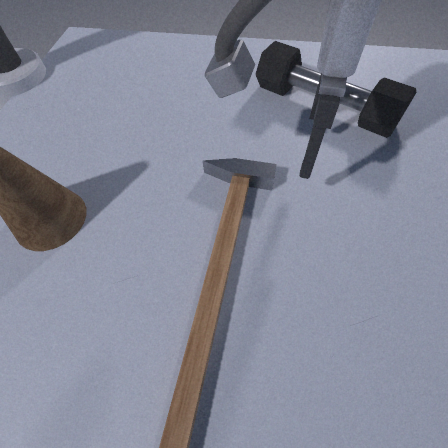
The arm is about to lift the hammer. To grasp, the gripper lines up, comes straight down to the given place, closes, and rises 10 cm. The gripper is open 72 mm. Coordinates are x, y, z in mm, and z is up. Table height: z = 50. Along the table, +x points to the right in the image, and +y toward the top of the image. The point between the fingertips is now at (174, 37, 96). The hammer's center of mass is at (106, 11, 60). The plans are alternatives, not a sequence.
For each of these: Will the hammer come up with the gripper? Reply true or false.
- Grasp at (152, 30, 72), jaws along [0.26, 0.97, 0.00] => false
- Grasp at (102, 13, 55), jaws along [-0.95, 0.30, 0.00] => true
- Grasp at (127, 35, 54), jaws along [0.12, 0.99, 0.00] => true
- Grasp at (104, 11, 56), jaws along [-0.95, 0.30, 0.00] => true
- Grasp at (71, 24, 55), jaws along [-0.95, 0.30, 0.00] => false
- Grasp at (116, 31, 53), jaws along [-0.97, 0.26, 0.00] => false
